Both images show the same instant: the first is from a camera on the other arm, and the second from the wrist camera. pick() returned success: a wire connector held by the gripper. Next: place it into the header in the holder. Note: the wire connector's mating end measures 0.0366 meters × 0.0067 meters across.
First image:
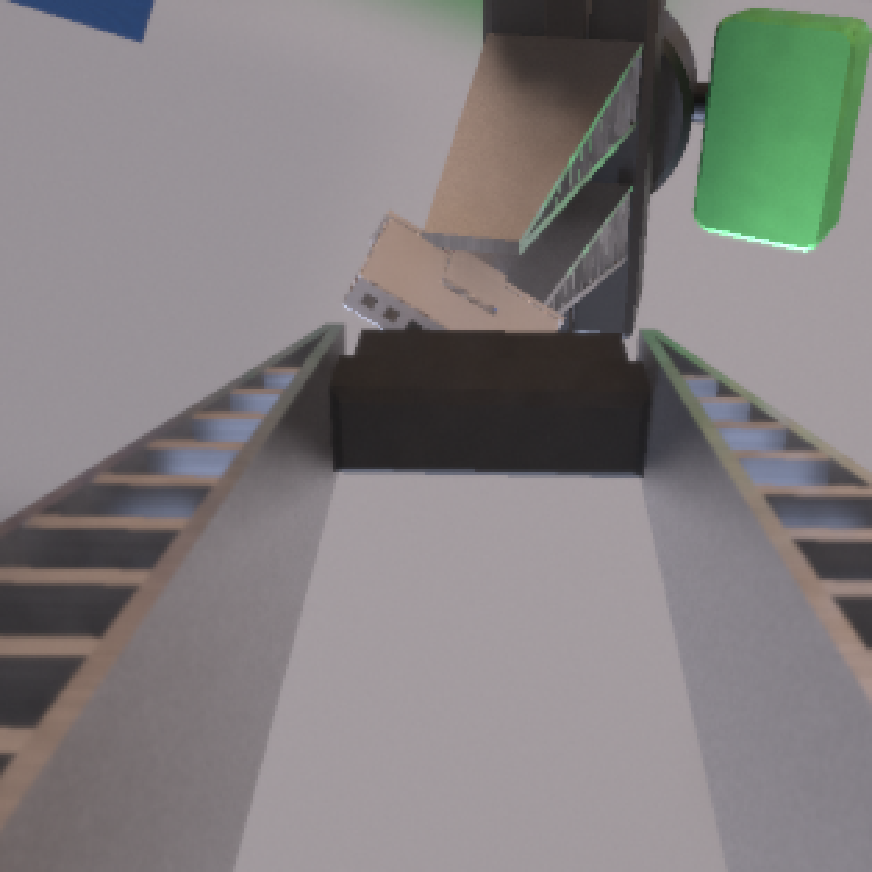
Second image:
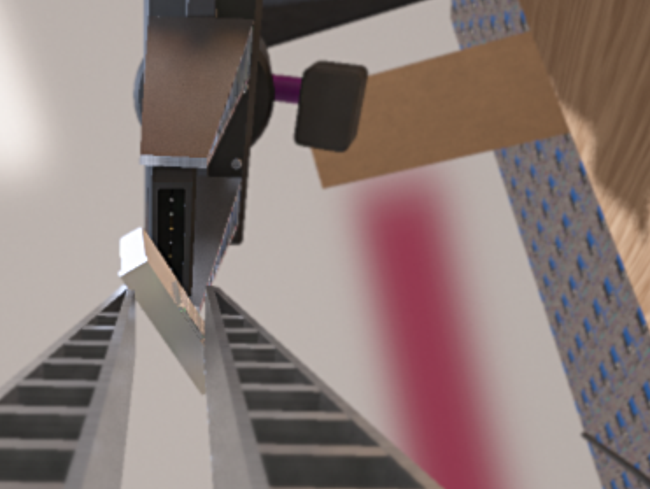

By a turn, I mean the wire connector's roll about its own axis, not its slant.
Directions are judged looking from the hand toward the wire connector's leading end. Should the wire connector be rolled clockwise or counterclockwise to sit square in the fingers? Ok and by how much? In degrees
clockwise, 31°
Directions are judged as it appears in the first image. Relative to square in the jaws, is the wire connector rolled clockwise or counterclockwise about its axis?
clockwise
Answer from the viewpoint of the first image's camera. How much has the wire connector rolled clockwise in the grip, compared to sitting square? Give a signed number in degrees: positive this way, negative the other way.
31
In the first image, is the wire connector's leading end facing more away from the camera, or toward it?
toward
